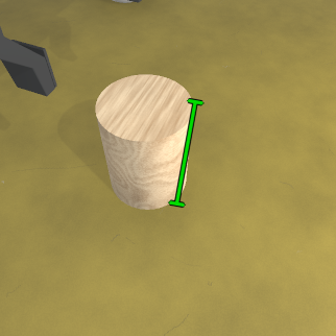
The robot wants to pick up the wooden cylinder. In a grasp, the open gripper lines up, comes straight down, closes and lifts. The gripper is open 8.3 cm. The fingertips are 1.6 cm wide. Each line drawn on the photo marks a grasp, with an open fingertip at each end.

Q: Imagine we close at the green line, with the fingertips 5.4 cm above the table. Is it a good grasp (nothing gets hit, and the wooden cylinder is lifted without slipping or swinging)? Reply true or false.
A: false
